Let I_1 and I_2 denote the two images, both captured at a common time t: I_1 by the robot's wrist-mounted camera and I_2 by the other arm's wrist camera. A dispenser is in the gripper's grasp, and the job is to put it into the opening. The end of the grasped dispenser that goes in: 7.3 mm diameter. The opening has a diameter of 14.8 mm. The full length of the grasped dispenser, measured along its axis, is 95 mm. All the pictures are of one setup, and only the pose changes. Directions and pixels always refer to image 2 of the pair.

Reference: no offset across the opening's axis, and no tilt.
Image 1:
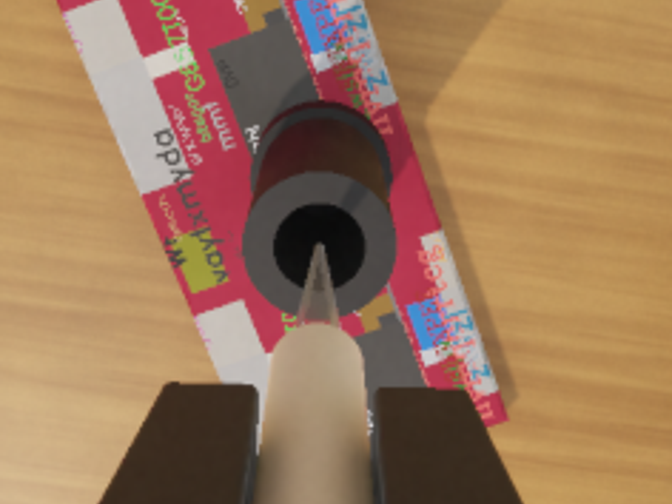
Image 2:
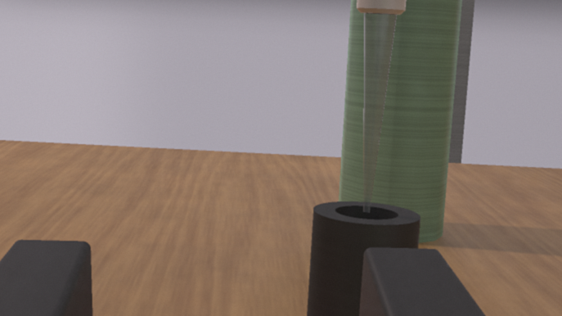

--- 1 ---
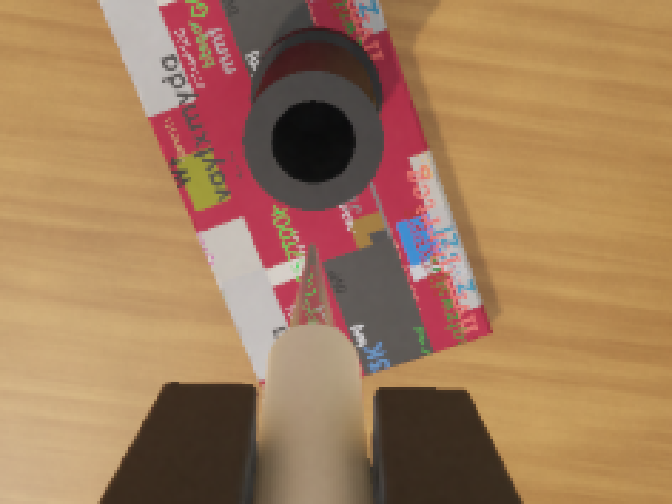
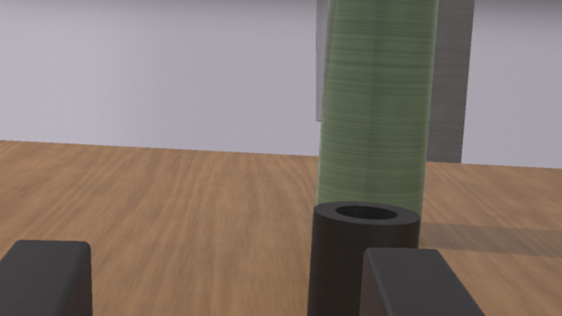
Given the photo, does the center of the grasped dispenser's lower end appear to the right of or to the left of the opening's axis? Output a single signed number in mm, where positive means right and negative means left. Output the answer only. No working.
-12.3
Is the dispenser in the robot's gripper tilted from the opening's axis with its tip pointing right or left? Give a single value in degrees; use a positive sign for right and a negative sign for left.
0
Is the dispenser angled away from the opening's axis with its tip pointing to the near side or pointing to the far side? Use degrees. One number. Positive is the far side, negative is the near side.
1
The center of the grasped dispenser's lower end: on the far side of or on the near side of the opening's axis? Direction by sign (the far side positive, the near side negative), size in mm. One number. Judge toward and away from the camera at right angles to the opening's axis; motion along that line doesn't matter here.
-3.6
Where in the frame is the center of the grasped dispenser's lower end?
(318, 121)

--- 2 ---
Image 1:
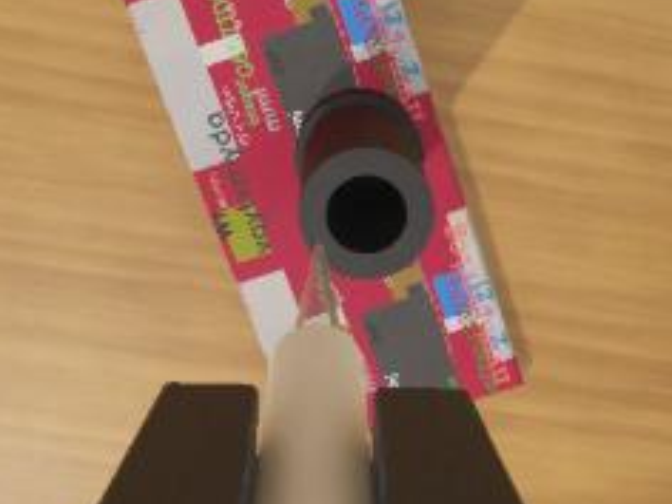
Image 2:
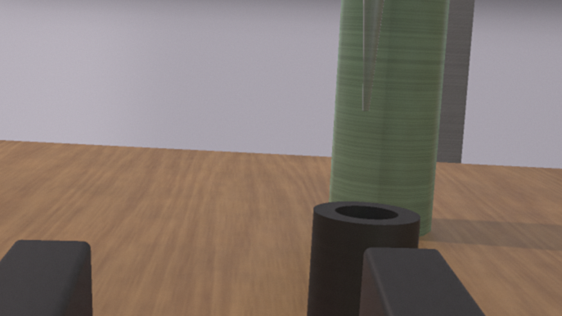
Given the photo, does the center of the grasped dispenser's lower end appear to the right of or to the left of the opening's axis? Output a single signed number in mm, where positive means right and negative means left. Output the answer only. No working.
-1.8
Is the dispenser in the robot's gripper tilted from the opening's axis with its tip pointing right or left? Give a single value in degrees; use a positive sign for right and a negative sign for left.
0
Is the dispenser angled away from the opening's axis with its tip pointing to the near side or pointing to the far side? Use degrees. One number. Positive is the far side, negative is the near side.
0
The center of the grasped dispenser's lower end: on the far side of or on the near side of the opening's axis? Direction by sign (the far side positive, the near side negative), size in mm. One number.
8.2
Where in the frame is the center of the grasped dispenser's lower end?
(365, 110)

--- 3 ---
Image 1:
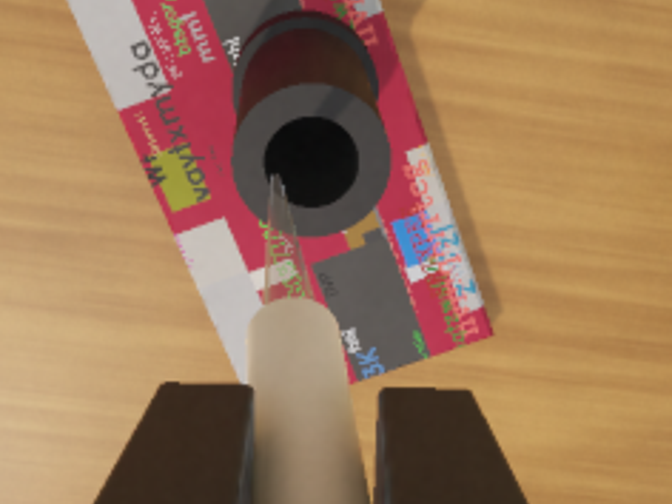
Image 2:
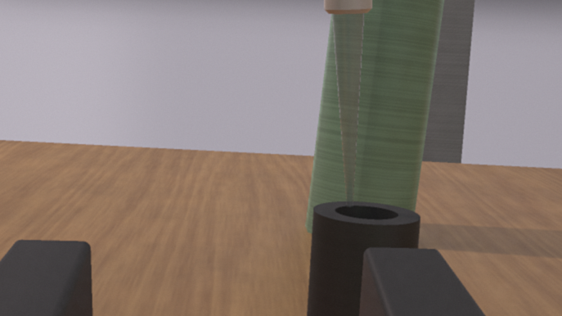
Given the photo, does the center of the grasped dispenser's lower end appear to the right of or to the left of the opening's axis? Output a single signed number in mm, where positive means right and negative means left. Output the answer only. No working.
-4.0
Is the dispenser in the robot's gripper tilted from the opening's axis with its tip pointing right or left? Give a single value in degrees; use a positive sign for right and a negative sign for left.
4
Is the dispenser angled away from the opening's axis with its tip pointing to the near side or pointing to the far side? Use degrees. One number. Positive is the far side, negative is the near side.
4
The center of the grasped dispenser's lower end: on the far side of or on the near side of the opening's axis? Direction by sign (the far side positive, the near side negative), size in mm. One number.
4.6
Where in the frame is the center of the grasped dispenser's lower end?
(349, 206)

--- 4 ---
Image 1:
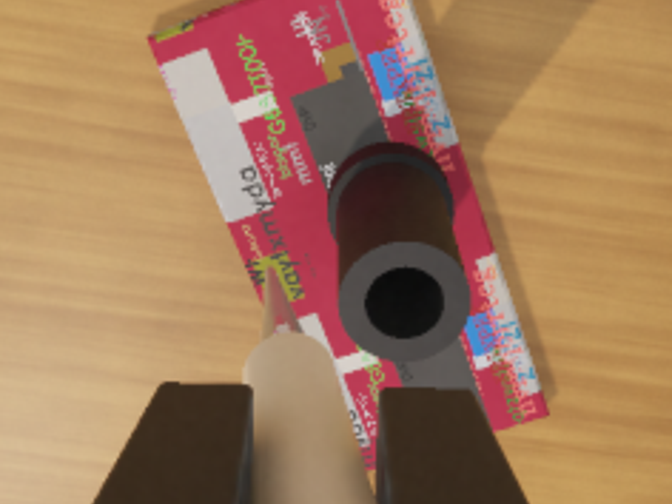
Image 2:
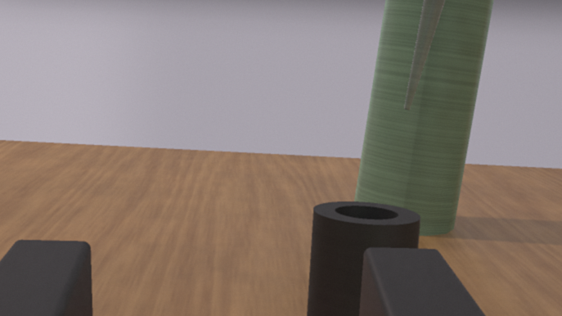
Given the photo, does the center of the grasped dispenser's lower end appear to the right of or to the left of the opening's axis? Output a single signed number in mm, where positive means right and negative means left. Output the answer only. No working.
7.9
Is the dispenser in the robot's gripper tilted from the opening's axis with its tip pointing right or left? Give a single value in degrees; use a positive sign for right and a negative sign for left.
-10
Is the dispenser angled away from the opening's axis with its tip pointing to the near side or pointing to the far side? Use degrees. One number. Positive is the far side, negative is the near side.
3
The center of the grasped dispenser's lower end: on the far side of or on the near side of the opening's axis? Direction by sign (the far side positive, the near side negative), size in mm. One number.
27.6
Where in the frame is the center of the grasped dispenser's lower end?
(406, 109)

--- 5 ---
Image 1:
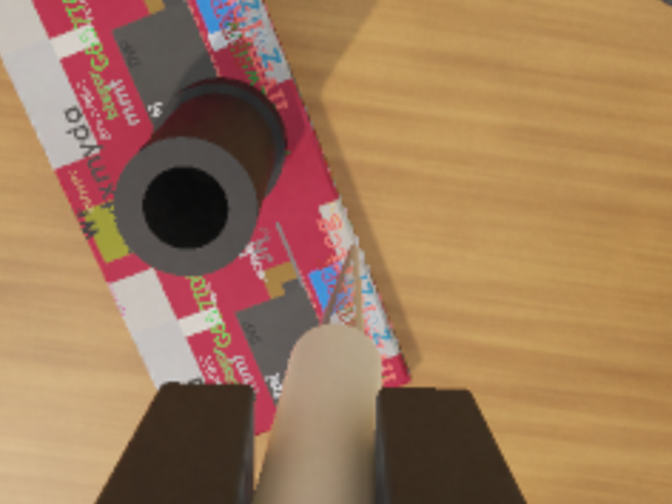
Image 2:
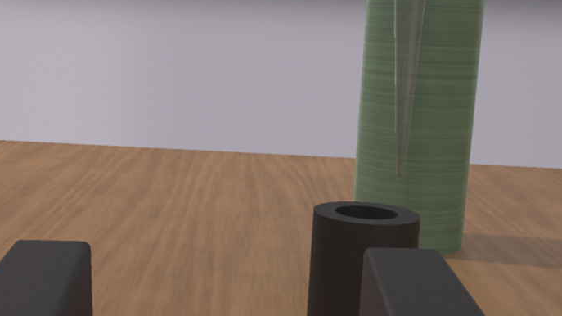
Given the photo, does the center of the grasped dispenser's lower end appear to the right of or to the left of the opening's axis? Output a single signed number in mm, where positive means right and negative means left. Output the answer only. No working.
6.5
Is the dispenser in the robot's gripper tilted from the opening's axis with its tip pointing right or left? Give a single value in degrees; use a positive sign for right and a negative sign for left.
1
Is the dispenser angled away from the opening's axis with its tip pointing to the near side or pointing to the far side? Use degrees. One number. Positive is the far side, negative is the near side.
-3
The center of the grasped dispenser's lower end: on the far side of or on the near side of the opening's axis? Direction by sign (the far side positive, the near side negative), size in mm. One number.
-28.2
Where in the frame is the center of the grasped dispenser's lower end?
(399, 175)
